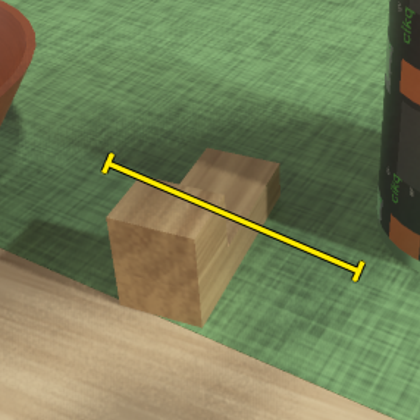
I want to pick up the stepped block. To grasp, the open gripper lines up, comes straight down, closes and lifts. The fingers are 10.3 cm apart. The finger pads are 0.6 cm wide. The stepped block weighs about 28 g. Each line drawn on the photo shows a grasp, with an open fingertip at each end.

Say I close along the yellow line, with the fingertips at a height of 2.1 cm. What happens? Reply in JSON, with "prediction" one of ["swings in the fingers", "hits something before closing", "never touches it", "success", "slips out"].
{"prediction": "never touches it"}
